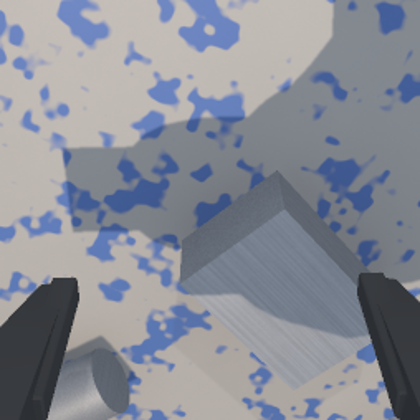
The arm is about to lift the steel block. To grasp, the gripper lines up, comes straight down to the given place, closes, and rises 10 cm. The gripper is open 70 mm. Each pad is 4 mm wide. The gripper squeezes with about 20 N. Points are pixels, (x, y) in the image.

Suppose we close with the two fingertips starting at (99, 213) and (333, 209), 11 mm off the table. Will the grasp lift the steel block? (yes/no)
no
